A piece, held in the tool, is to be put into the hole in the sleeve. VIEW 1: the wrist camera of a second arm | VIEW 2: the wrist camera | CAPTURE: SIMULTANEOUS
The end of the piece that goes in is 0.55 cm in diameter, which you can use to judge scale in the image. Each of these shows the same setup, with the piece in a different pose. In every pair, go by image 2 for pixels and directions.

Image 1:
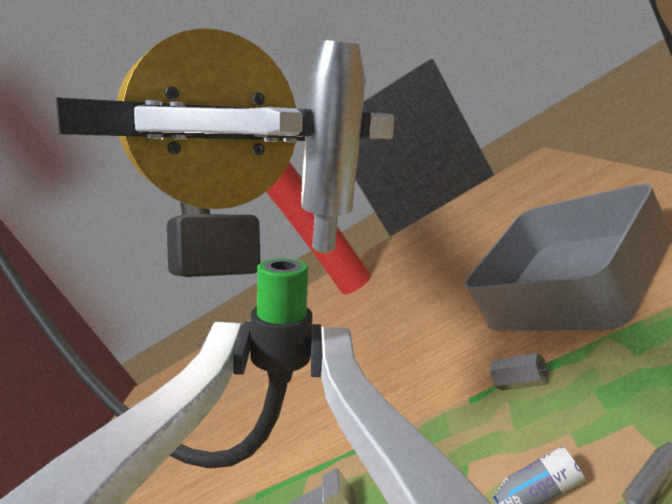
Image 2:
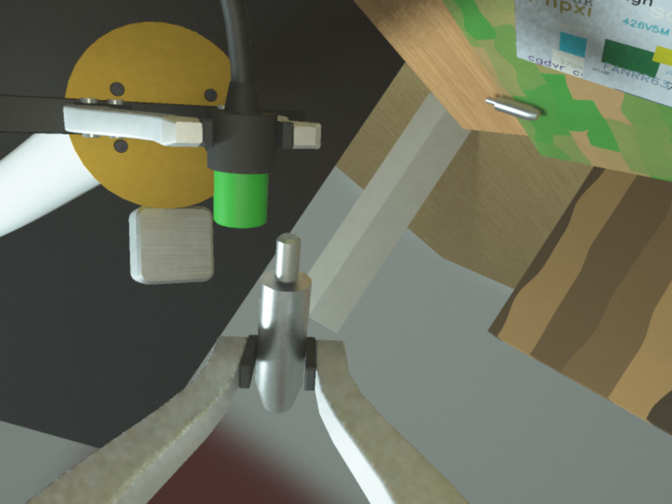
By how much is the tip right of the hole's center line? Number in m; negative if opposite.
0.0110
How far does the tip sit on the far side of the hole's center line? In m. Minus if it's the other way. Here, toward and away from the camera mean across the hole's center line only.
-0.0030
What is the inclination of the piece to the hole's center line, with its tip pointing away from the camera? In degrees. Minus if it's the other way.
-5
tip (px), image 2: (289, 236)
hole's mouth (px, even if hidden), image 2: (240, 221)
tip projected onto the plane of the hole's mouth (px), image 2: (289, 227)
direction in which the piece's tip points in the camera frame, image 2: [0.10, -0.92, -0.39]

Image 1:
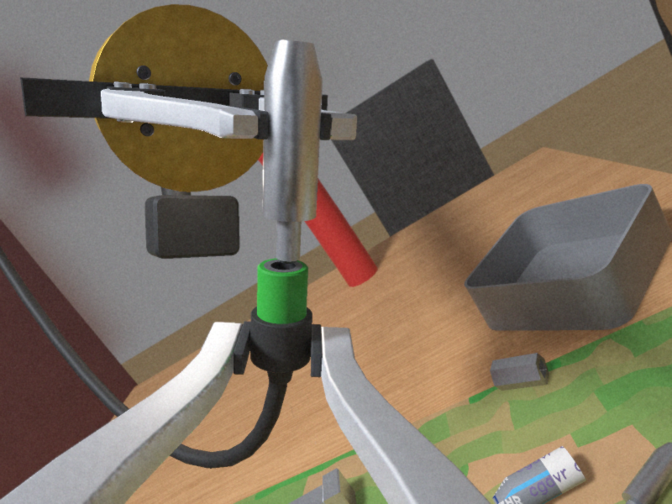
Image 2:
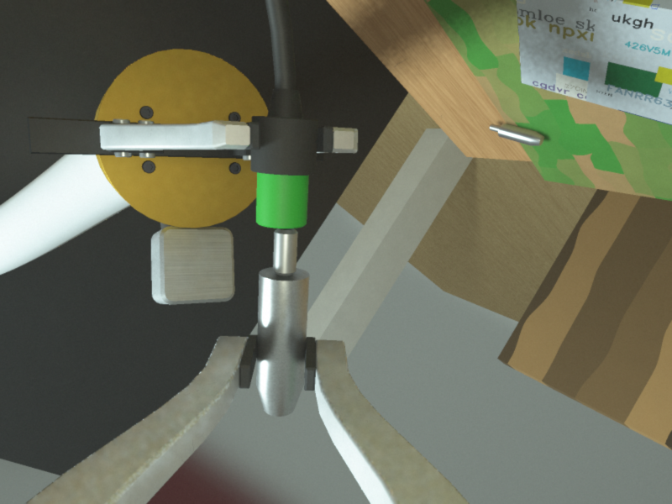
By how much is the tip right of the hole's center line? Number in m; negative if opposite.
0.0012
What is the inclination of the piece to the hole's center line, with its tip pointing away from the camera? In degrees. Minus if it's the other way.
0
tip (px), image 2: (286, 228)
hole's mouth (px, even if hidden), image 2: (281, 223)
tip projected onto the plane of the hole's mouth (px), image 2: (286, 224)
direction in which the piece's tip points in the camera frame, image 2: [0.06, -0.97, -0.24]

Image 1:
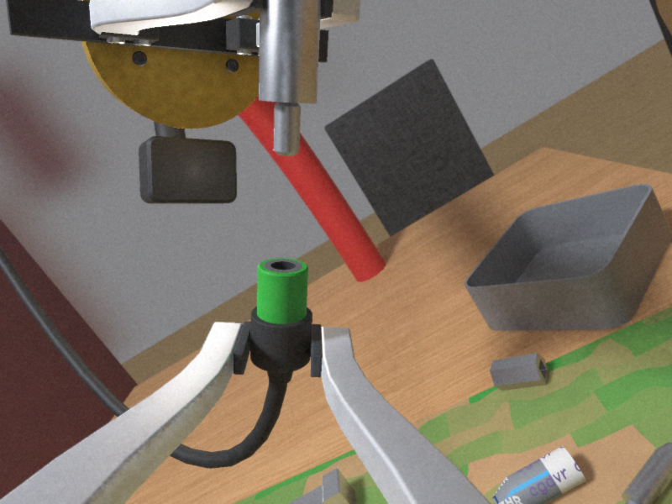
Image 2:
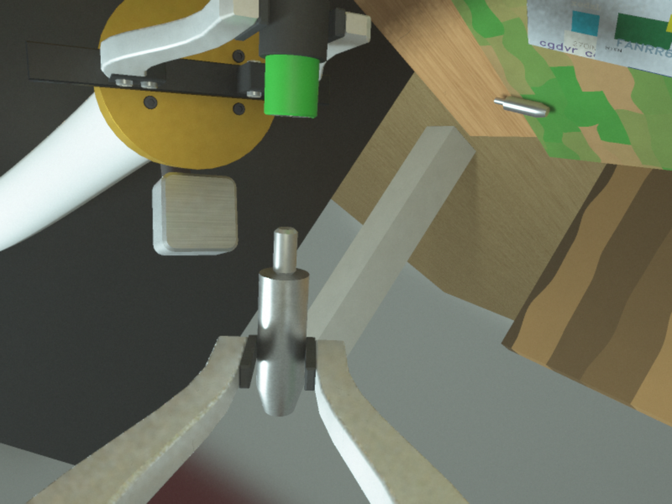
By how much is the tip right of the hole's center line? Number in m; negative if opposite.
0.0000
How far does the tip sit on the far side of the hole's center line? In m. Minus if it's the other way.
0.0000
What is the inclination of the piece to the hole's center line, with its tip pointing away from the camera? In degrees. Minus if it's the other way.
0
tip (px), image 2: (286, 228)
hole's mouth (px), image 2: (290, 116)
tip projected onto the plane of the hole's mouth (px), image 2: (290, 116)
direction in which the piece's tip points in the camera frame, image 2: [0.06, -0.97, -0.23]
